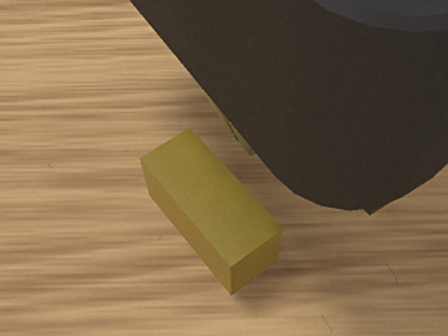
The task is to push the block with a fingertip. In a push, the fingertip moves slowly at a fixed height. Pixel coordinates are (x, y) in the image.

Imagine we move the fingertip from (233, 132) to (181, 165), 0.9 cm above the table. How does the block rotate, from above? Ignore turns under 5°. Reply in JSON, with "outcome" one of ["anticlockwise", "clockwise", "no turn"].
{"outcome": "anticlockwise"}
